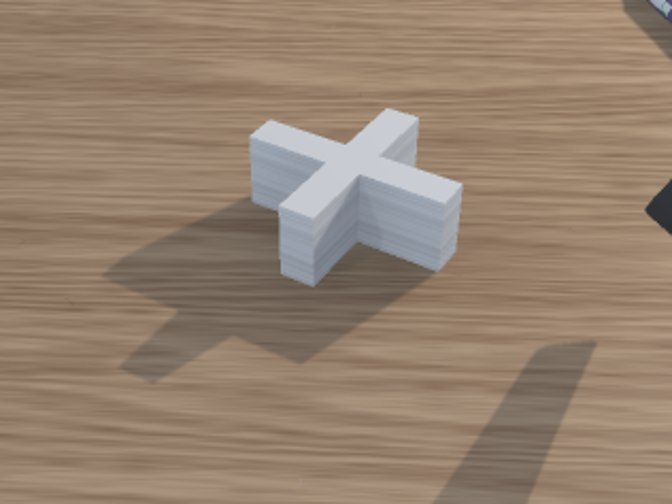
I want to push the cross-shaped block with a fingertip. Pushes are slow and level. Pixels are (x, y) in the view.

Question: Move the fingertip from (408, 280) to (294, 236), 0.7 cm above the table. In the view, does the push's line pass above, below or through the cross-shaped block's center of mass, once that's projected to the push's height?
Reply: Below it

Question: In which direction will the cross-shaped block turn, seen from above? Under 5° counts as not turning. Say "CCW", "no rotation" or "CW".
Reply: CW
